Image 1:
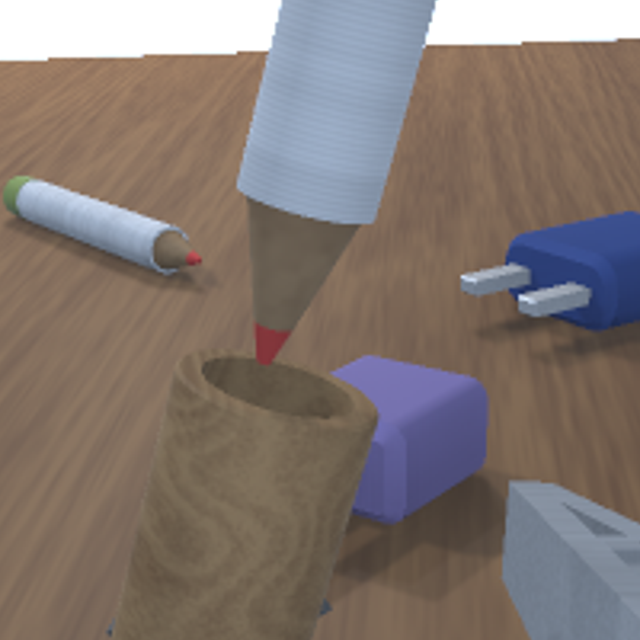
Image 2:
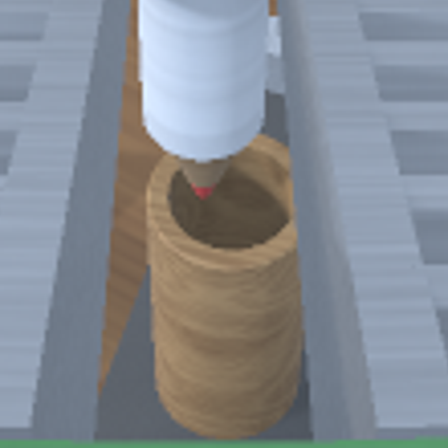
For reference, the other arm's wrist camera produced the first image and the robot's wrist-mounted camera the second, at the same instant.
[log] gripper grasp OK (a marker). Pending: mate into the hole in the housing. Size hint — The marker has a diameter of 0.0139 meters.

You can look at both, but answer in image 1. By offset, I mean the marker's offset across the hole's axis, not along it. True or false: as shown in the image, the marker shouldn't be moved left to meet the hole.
True
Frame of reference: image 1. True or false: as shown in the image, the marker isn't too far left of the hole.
False
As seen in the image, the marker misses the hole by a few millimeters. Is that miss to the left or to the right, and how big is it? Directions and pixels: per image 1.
To the left, 2 mm
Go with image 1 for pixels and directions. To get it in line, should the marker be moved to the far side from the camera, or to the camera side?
To the camera side, 3 mm.
